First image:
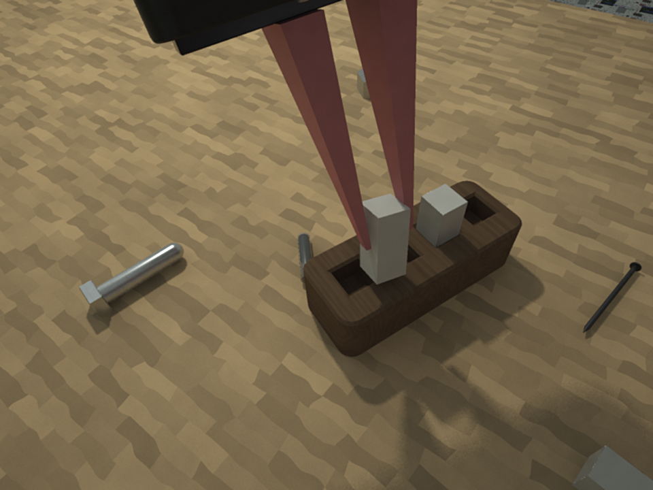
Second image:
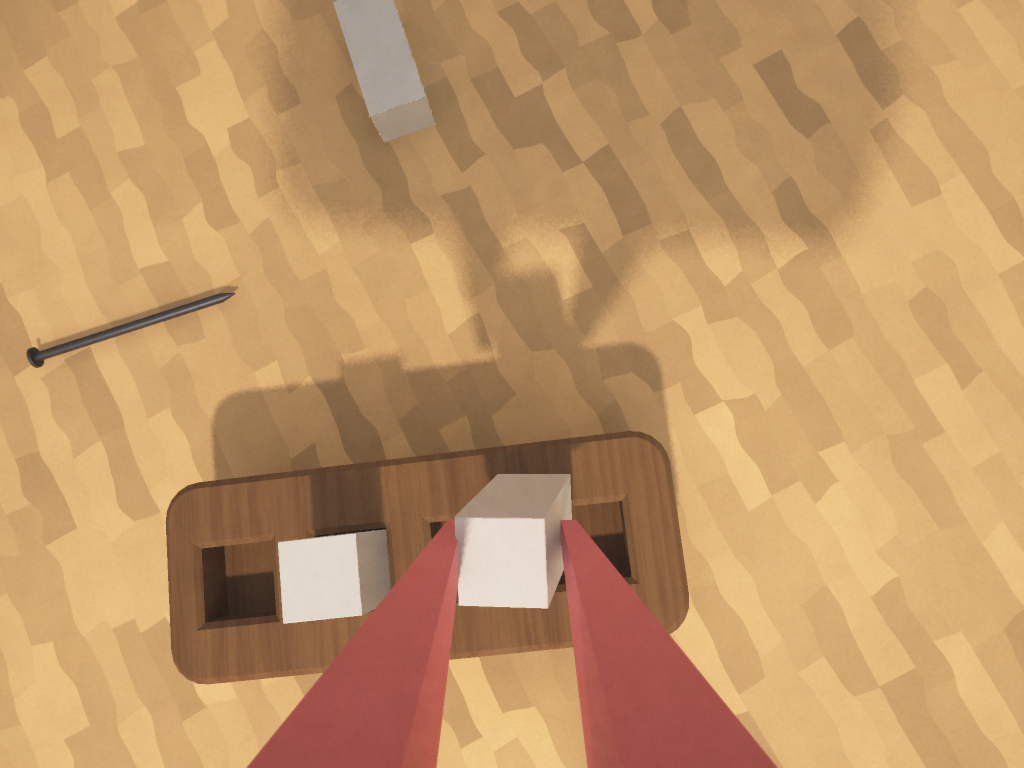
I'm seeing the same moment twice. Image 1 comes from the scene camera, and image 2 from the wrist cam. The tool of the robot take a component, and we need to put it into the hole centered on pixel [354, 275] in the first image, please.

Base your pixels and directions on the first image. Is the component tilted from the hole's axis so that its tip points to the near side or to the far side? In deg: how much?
16° to the near side
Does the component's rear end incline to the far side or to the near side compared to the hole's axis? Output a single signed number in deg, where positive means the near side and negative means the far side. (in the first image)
-16
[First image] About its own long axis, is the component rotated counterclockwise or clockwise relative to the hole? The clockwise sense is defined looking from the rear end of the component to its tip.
clockwise
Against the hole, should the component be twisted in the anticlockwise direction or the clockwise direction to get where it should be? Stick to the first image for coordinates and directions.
anticlockwise
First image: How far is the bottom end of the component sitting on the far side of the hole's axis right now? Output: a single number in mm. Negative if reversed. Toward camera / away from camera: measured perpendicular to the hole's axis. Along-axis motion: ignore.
0
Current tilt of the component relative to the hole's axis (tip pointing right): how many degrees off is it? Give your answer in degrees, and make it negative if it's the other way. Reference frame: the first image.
2
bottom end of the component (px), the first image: (382, 270)
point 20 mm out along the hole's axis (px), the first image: (354, 252)
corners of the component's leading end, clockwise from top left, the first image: (360, 266), (387, 256), (405, 274), (376, 284)
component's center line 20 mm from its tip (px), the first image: (383, 239)
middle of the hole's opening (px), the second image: (589, 543)
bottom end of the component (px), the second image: (535, 510)
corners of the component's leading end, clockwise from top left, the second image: (497, 473), (570, 473), (573, 546), (500, 545)
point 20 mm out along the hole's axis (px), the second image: (590, 547)
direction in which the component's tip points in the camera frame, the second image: [0.19, -0.10, 0.98]
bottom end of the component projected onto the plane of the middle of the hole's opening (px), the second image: (536, 509)
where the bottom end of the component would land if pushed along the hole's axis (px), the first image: (381, 276)
